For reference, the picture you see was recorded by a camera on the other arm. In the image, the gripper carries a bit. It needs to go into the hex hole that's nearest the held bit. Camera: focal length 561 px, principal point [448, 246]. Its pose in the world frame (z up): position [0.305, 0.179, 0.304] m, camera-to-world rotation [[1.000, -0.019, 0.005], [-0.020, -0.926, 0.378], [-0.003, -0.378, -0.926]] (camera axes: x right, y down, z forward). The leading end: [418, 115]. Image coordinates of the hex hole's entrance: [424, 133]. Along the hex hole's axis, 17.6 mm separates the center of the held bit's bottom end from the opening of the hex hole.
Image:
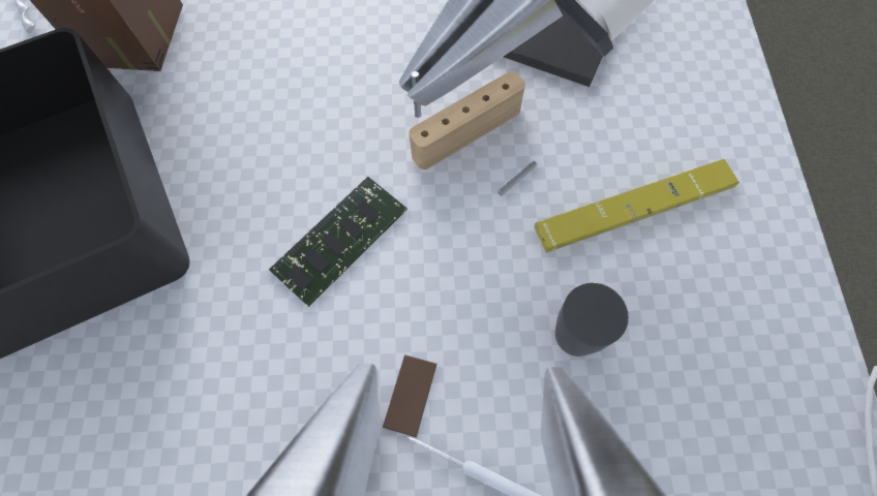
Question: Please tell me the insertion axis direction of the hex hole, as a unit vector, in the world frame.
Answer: [0.00, 0.00, -1.00]

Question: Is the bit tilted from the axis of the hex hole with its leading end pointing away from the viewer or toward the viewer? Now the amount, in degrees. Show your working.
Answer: Leading end at [418, 115]
30 mm back along its center line: [415, 75]
If it were straight, that would be at [414, 80]
The difference has a component of 4.8 px away from the viewer
At about 1.6 px/mm, that's 4.8 / 1.6 = 3.0 mm
Its back end leans asin(3.0 / 30) = 6° that way, so its leading end points toward the viewer
=> toward, 6 degrees

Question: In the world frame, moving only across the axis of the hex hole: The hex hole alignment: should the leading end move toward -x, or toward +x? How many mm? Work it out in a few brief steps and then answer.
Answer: Move to the right ≈ 2.9 mm, along [1.00, 0.07, 0.00]
Move away from the viewer ≈ -0.5 mm, along [-0.07, 1.00, 0.00]
x: 2.9 × 1.0 + -0.5 × -0.07 = 2.9 mm
=> +x, 2.9 mm

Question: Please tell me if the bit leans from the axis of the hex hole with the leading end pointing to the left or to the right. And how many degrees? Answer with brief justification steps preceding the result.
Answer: Leading end at [418, 115]
30 mm back along its center line: [415, 75]
If it were straight, that would be at [414, 80]
The difference has a component of 0.6 px to the right
At about 1.98 px/mm, that's 0.6 / 1.98 = 0.3 mm
Its back end leans asin(0.3 / 30) = 1° that way, so its leading end points to the left
=> left, 1 degree

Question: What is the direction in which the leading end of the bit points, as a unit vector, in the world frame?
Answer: [0.00, -0.10, -0.99]

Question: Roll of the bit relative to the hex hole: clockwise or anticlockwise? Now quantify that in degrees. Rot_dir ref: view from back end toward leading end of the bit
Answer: Hard to tell from this view: somewhere between 20 degrees clockwise and 20 degrees anticlockwise. A closer look or another angle would help.

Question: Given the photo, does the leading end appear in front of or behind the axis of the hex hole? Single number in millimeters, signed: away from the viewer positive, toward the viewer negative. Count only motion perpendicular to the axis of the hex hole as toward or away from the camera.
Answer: 0.5

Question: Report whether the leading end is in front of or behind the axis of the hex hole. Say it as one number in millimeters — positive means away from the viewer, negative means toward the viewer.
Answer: 0.5

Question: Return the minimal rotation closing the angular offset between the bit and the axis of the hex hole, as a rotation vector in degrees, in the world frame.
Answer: [6, 0, 0]

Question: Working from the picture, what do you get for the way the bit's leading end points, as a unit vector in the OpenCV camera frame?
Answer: [0.00, 0.47, 0.88]

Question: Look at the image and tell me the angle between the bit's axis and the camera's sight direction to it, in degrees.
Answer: 41 degrees

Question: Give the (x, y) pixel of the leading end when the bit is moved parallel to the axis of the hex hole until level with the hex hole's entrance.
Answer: [419, 133]

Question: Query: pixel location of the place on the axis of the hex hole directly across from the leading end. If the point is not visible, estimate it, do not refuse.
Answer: [423, 115]
